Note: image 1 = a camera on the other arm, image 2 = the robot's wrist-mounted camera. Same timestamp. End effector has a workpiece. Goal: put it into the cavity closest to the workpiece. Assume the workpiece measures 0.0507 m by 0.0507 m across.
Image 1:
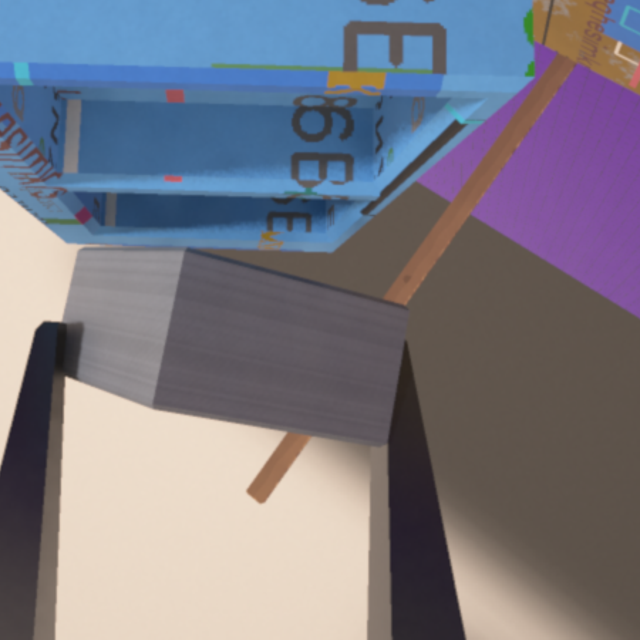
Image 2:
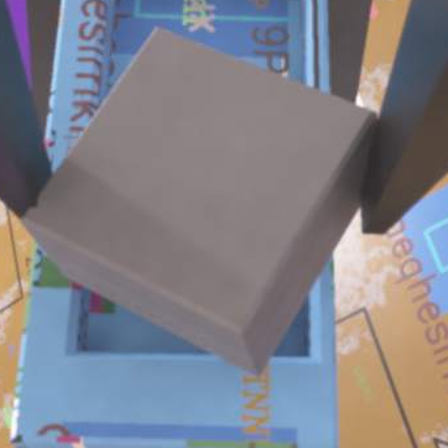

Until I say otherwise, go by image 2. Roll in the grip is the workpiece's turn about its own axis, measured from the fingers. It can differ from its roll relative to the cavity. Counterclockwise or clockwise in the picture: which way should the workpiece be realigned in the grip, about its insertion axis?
counterclockwise

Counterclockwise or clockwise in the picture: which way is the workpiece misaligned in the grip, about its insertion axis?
clockwise

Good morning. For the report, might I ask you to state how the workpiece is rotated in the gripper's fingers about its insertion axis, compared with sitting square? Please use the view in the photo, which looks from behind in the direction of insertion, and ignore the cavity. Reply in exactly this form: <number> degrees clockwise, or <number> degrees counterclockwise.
30 degrees clockwise

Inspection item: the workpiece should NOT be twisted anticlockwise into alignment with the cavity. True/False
False

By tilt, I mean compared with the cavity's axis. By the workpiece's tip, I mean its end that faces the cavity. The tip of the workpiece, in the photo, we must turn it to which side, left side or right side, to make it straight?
left

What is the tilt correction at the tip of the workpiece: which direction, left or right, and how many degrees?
Left, 10°

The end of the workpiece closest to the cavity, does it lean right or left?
It leans right.

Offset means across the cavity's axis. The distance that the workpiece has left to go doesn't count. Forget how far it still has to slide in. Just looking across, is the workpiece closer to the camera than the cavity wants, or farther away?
closer

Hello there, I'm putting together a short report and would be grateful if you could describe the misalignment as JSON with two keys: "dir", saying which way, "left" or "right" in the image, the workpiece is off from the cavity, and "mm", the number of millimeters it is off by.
{"dir": "right", "mm": 4.7}

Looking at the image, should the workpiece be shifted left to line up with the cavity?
Yes
